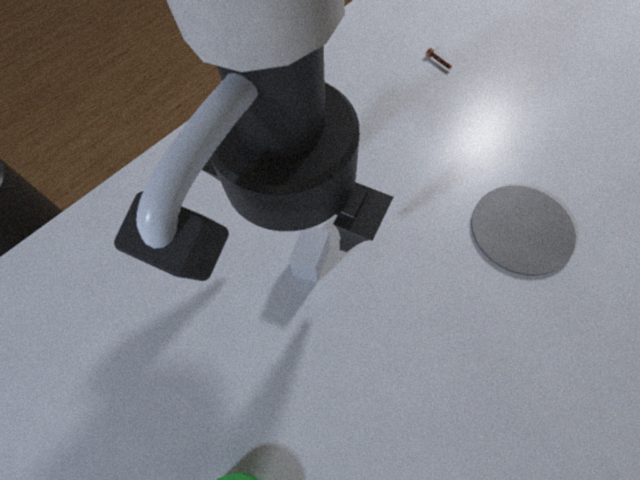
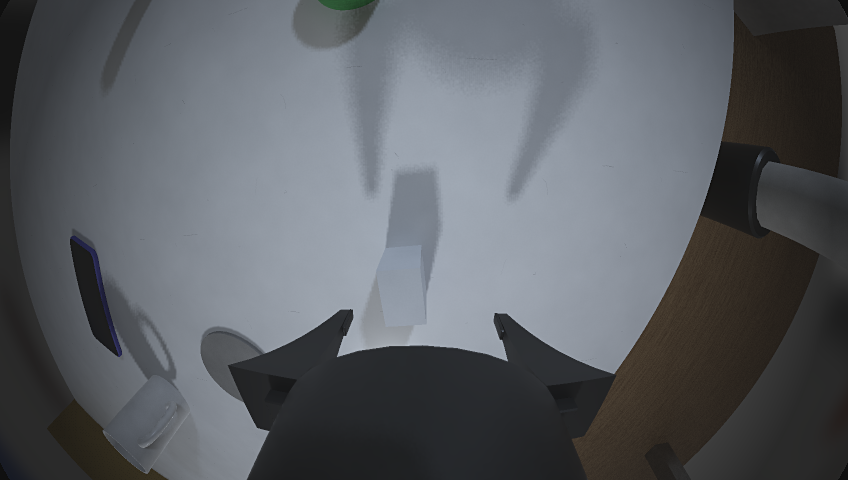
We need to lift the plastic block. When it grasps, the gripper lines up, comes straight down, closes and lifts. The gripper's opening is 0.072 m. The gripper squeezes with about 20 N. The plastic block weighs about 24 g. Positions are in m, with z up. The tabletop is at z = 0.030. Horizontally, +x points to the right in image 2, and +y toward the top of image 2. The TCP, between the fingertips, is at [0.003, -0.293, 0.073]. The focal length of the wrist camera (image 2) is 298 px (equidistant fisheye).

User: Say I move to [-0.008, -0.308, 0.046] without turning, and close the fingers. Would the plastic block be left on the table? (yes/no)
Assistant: yes
